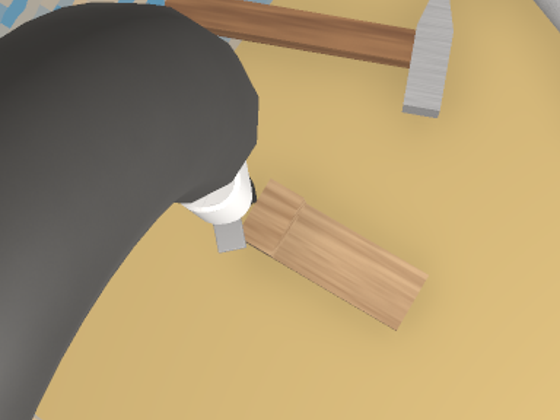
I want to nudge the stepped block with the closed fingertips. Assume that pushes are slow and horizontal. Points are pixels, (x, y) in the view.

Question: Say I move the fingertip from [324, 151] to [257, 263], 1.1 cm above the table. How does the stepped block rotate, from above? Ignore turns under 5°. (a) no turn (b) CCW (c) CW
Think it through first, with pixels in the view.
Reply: In the view, it goes mostly down.
The center of mass is at [318, 247].
The push's line passes left of the center of mass.
Pushing down, left of the center of mass, turns it counterclockwise.
Answer: b
